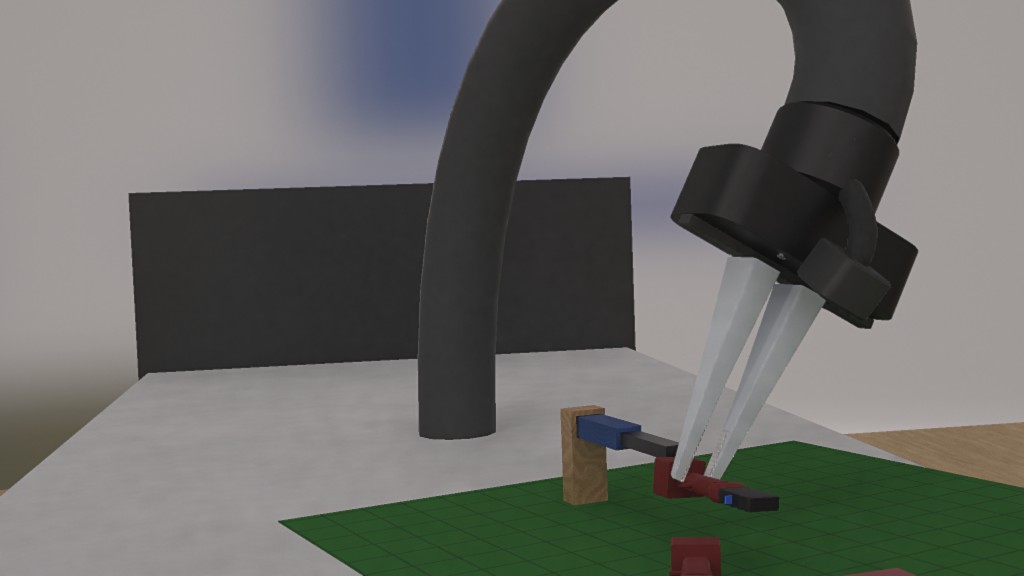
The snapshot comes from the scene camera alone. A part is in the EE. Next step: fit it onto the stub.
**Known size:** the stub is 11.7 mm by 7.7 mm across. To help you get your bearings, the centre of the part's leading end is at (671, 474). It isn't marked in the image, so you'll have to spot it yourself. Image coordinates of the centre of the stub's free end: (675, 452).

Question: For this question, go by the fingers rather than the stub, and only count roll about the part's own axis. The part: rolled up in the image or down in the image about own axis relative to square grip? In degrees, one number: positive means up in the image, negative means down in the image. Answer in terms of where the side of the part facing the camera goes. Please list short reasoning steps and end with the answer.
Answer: Across its leading end, its midline runs from (670, 492) to (672, 456)
Square in the fingers, that would run from (664, 491) to (678, 458)
So it's rolled about 23° down in the image
=> -23

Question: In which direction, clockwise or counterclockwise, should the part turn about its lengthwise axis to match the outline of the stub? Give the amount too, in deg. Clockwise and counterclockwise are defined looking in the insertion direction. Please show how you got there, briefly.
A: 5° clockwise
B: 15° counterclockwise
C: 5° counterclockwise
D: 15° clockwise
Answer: Across its leading end, its midline runs from (670, 492) to (672, 456)
Matched to the stub, that would run from (672, 492) to (671, 457)
So it's rolled about 5° clockwise
=> C

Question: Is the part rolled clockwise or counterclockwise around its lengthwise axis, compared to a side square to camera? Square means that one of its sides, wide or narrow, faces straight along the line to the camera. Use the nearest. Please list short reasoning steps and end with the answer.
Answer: Across its leading end, its midline runs from (670, 492) to (672, 456)
Square to the camera, that would run from (666, 492) to (676, 457)
So it's rolled about 17° counterclockwise
=> counterclockwise

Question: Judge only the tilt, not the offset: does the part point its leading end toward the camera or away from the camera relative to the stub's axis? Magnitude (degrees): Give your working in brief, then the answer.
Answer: If it were straight, the part would be seen about 32° from end-on
It's seen about 36° from end-on
Its back end leans 36 - 32 = 4° away from the camera, so its leading end points toward the camera
=> toward, 4°
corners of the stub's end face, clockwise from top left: (665, 446), (684, 444), (685, 458), (666, 460)
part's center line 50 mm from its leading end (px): (728, 492)
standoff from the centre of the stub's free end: 0.9 mm
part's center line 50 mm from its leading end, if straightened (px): (723, 492)
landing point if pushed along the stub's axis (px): (670, 474)
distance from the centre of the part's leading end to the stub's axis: 12.2 mm
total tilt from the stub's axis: 4°
